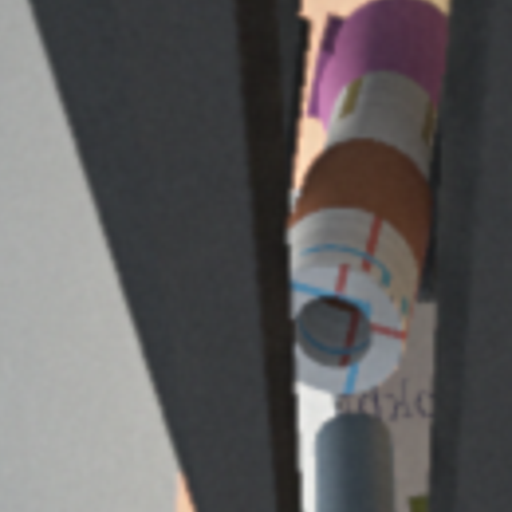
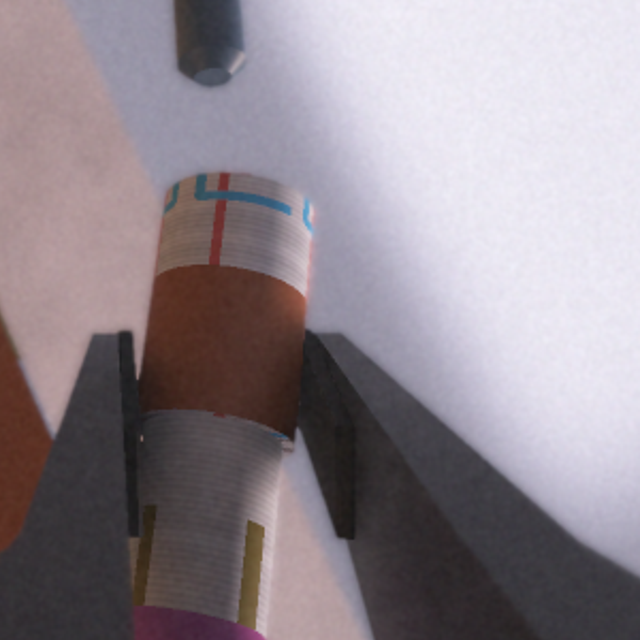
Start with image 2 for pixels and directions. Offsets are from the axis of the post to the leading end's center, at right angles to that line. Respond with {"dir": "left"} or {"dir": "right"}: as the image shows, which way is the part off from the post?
{"dir": "right"}

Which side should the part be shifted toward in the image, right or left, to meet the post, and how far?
Left, 1.4 mm

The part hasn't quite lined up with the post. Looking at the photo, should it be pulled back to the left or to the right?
It should be pulled back to the left.

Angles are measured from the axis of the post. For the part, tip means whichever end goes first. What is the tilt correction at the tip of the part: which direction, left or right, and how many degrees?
Left, 10°

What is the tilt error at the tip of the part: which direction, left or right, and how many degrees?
Right, 10°

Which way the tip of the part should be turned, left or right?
It should be turned to the left.
